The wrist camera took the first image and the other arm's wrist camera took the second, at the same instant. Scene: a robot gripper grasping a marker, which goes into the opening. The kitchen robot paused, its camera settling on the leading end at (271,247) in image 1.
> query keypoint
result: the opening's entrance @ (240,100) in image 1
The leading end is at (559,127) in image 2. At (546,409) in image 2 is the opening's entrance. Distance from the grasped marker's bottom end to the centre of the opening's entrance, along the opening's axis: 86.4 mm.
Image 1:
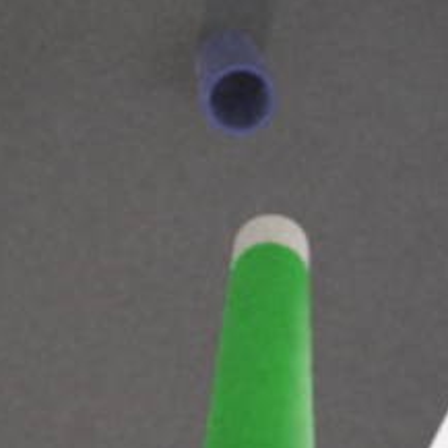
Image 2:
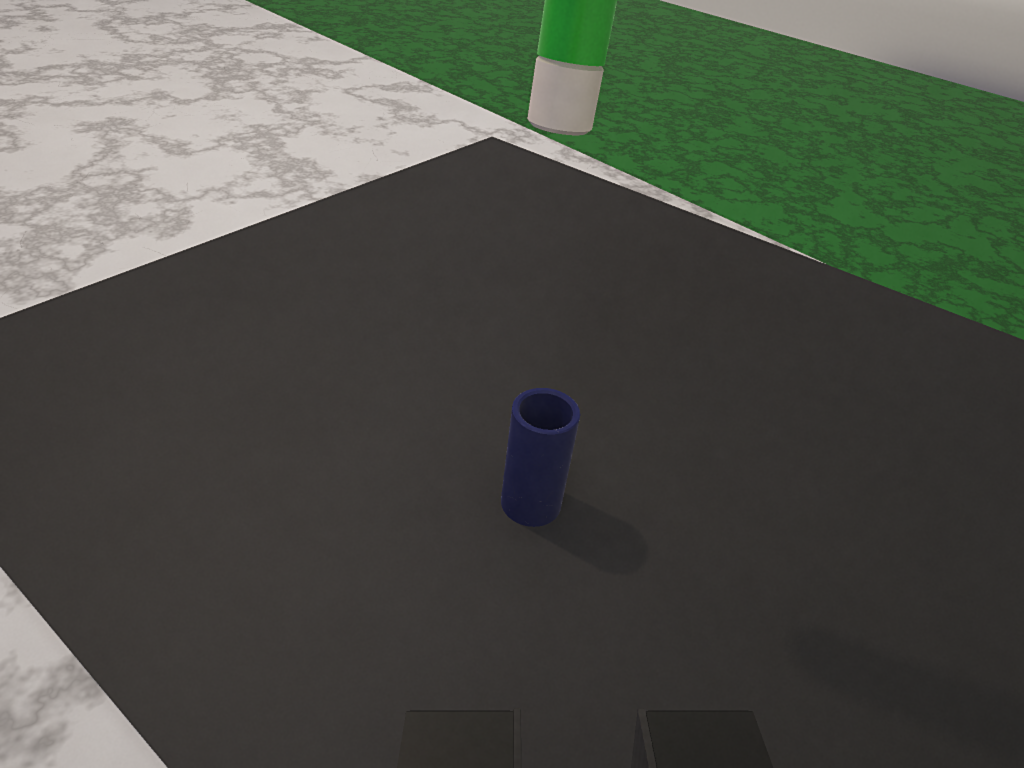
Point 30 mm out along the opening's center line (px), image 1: (249,130)
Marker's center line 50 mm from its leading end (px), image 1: (263,370)
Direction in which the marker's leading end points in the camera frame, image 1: [0.14, -0.43, 0.89]
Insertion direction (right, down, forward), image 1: [0.00, -0.44, 0.90]
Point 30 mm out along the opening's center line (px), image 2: (559,331)
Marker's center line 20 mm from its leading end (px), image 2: (575,34)
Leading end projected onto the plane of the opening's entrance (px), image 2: (522,400)
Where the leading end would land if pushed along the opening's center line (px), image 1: (237,127)
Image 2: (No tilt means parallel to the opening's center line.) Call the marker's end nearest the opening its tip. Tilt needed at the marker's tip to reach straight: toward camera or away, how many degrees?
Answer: Away, 8°
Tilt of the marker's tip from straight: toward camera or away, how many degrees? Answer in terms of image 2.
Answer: Toward, 8°
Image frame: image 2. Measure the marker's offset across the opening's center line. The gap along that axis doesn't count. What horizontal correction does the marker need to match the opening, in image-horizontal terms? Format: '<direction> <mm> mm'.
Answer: right 7.9 mm
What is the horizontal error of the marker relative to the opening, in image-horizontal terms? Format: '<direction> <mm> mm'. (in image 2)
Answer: left 7.9 mm
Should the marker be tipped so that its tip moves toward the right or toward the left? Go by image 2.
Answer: Its tip should move toward the right.
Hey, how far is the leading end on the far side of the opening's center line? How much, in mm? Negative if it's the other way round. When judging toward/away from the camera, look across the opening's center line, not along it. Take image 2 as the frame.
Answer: 2.5
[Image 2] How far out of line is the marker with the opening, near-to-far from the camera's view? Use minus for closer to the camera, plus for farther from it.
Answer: +2.5 mm
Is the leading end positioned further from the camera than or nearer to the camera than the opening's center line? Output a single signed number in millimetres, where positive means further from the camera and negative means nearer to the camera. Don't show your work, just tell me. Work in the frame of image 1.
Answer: 7.7
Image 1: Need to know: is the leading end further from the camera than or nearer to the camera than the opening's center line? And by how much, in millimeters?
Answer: Further, 7.7 mm
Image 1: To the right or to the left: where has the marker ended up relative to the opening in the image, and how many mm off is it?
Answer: To the left, 3.1 mm
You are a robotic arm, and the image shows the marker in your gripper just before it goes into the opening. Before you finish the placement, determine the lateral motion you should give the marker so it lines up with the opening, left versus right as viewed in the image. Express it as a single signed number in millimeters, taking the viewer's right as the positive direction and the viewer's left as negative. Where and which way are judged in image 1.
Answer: +3.1 mm
